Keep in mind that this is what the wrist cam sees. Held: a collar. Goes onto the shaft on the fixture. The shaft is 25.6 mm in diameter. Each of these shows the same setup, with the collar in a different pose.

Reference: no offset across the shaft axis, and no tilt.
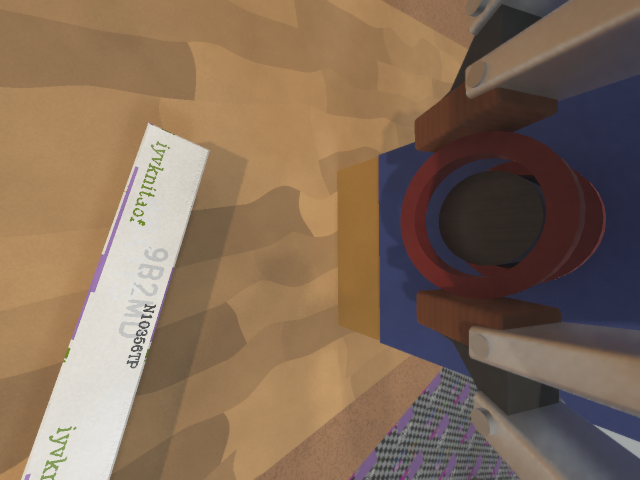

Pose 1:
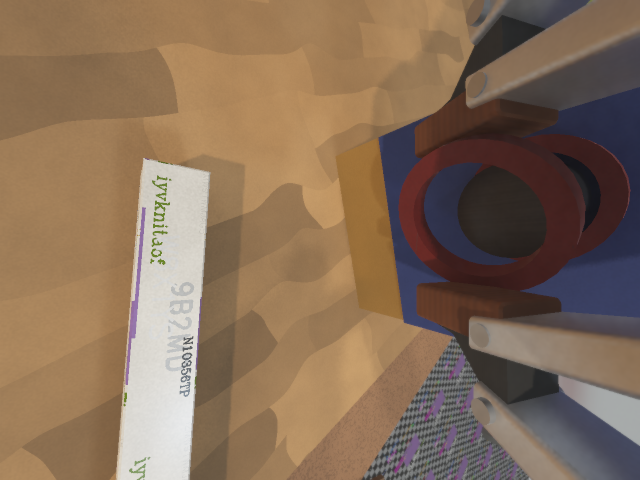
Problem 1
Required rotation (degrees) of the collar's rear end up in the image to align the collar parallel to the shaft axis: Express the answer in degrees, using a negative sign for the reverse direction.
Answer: 14.4
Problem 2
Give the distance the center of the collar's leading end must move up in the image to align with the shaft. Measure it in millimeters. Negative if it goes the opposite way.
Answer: -1.5
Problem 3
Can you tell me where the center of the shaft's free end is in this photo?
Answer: (505, 211)
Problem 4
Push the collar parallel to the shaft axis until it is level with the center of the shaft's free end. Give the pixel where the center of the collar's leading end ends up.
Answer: (488, 211)

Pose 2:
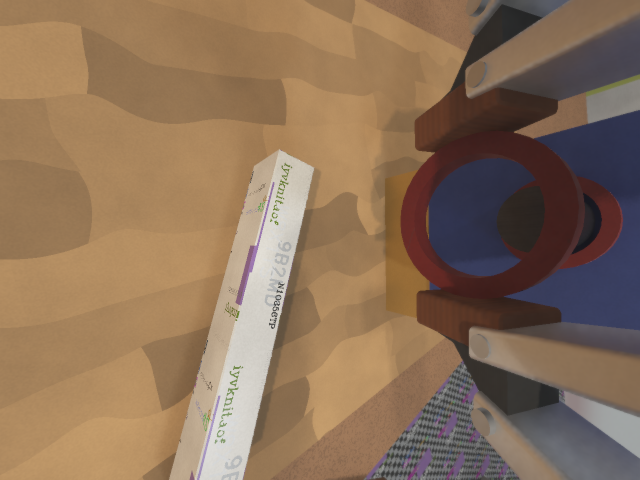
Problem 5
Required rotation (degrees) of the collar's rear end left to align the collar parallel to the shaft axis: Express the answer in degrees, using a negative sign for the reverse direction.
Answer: 0.0
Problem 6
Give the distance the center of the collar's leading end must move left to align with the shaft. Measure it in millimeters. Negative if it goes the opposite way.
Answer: 0.9
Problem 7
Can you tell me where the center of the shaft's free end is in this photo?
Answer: (534, 219)
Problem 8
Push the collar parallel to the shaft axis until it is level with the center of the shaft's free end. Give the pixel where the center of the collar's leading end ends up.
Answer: (537, 225)

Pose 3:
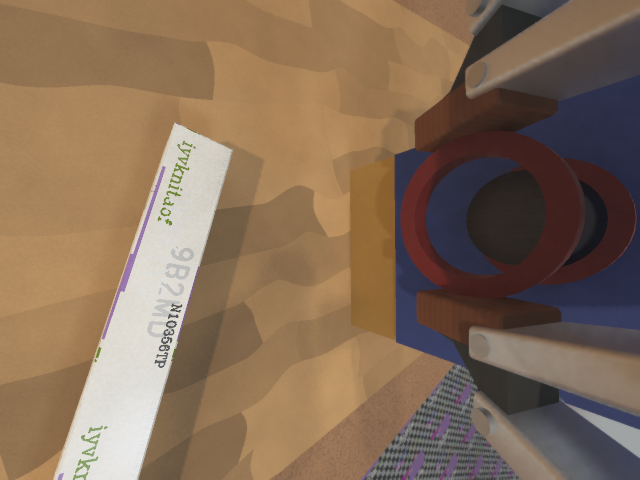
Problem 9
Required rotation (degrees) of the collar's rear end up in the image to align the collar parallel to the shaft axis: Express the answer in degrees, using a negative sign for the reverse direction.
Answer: 3.0
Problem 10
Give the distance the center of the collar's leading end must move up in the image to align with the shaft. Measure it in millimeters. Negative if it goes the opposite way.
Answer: 1.2
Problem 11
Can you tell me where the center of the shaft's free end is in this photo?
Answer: (514, 218)
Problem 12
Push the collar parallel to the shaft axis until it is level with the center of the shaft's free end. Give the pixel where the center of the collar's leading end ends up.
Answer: (493, 219)

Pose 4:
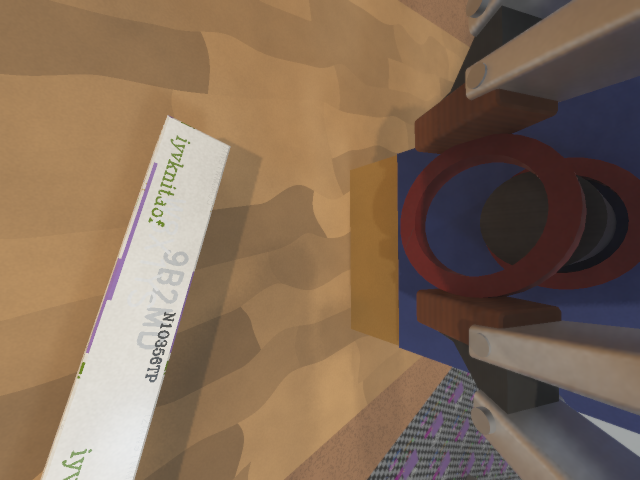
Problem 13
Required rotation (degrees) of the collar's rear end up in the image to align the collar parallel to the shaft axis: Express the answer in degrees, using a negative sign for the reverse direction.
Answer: -7.9
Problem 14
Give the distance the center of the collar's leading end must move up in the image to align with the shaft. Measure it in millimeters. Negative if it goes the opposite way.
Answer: 2.1
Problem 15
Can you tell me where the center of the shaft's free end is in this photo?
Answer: (534, 220)
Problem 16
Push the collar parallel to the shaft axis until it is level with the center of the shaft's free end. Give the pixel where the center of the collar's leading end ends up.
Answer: (490, 221)
